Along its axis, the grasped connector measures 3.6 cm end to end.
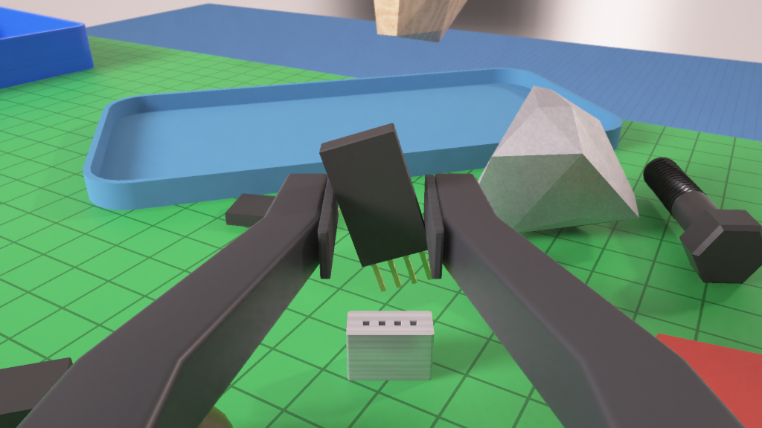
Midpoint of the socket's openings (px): [389, 322]
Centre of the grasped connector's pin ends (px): [406, 284]
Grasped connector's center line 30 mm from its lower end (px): [364, 162]
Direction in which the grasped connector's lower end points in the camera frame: [0.29, 0.85, 0.43]
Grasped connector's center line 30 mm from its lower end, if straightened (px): [409, 156]
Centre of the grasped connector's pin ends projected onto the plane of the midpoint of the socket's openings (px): [406, 318]
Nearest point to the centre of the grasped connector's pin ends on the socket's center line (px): [390, 288]
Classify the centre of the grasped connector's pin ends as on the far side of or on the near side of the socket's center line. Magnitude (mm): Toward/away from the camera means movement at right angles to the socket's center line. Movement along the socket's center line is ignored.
Far side, 1.6 mm
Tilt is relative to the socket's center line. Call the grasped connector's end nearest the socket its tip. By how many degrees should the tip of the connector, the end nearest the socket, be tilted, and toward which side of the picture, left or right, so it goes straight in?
17.0° to the left
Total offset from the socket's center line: 3.9 mm
